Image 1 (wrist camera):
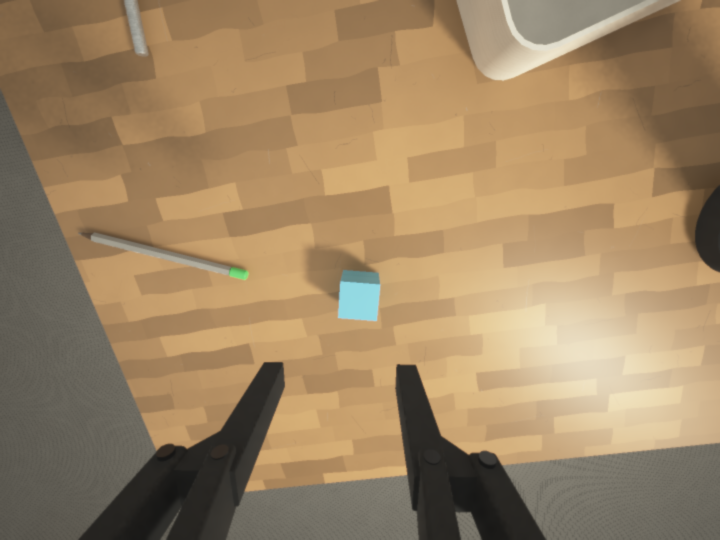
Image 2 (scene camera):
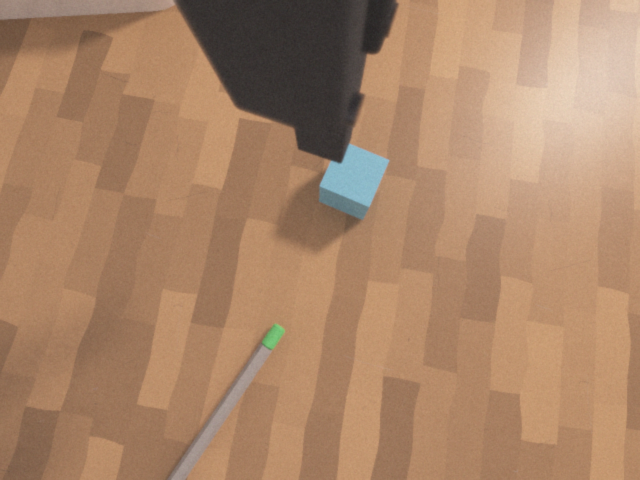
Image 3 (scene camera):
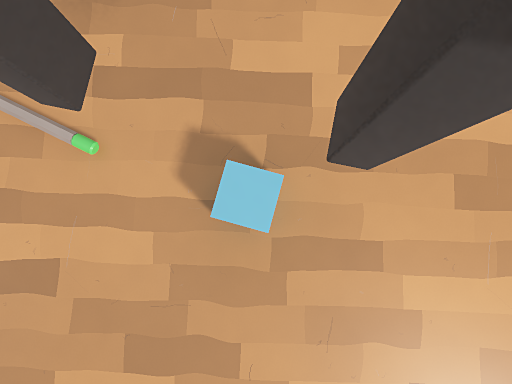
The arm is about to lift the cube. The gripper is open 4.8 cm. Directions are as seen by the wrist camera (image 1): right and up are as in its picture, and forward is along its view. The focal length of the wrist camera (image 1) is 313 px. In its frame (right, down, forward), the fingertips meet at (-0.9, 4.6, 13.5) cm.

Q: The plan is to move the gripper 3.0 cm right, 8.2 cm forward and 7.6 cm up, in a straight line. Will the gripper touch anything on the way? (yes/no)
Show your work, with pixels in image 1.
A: Path of the gripper's tip: (339, 376) to (391, 225)
Height above the table: 13.0 cm to 2.9 cm
Nothing is in the way.
Answer: no
